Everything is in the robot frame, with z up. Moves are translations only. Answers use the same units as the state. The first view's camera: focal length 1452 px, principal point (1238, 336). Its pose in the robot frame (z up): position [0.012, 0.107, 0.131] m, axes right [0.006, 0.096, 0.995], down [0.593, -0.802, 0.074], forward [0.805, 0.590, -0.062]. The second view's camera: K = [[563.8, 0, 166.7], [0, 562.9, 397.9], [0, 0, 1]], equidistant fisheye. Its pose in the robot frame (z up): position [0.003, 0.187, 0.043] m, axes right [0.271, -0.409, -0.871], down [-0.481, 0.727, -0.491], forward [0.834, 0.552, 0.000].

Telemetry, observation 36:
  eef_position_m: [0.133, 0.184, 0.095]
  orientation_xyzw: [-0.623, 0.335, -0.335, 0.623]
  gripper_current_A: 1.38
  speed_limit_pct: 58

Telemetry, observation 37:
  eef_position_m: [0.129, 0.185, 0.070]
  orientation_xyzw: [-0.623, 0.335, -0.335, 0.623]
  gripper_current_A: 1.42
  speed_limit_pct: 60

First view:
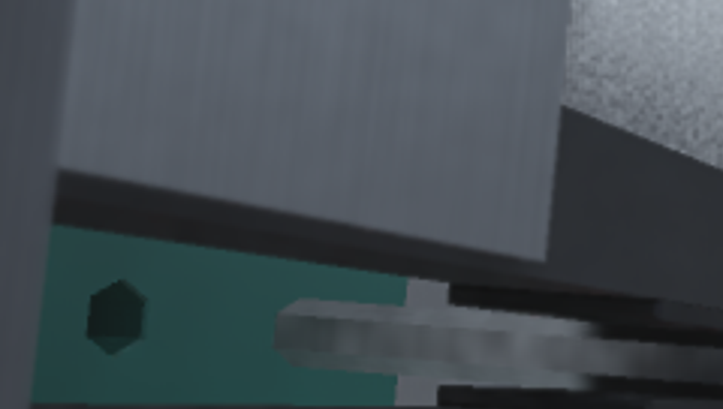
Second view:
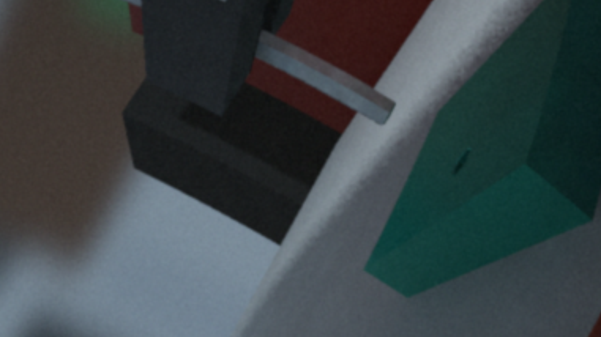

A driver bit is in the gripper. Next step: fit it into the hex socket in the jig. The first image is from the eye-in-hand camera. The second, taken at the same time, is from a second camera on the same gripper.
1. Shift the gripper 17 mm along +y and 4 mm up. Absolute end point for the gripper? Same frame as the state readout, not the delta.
[0.129, 0.202, 0.074]

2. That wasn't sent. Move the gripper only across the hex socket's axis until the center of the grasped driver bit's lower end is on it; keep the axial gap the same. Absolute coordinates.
[0.129, 0.185, 0.070]

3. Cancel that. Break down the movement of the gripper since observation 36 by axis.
[-0.004, 0.001, -0.025]

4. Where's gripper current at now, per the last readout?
1.42 A
